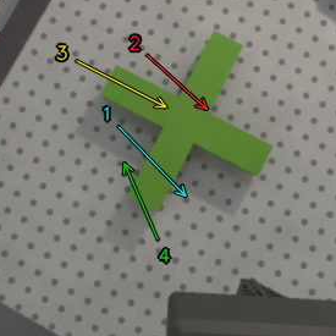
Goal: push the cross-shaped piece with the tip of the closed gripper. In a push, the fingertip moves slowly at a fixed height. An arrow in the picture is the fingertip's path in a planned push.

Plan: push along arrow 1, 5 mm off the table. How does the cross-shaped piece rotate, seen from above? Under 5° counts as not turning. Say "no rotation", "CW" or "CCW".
CCW
